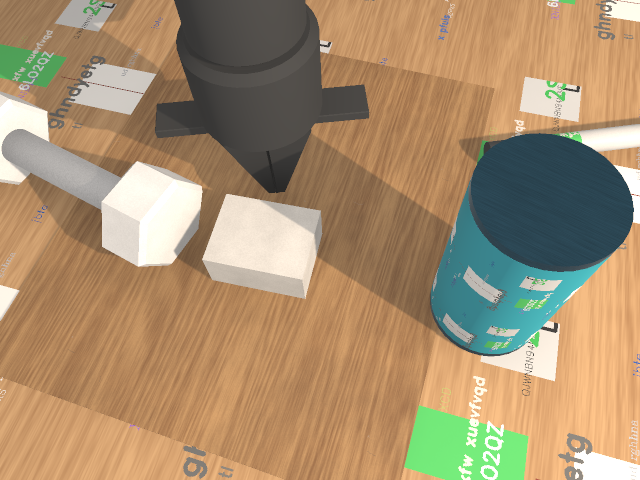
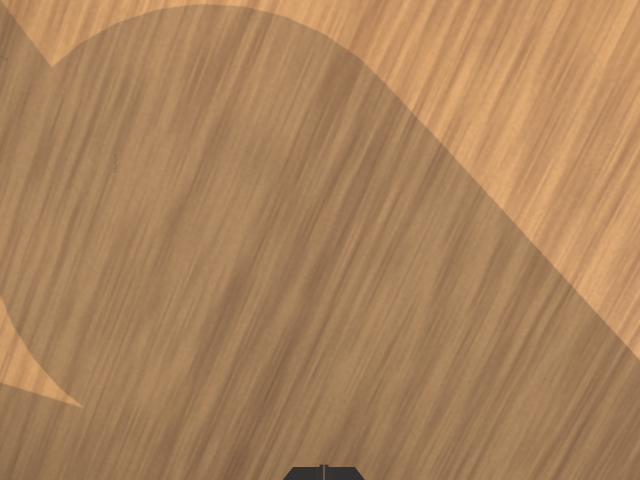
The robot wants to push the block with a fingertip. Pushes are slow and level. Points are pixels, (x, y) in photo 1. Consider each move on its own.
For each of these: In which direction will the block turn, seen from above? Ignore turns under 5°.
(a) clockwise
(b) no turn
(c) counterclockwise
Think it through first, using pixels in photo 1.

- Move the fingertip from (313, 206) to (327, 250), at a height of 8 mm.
Center of mass: (265, 245)
Looking along the push, its line passes 37 mm left of the center of mass.
Pushing on the left turns it clockwise.
Answer: a

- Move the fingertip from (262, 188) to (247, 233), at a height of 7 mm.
Center of mass: (265, 245)
Looking along the push, its line passes 16 mm right of the center of mass.
Pushing on the right turns it counterclockwise.
Answer: c

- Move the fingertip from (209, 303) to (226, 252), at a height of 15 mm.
Center of mass: (265, 245)
Looking along the push, its line passes 22 mm left of the center of mass.
Pushing on the left turns it clockwise.
Answer: a
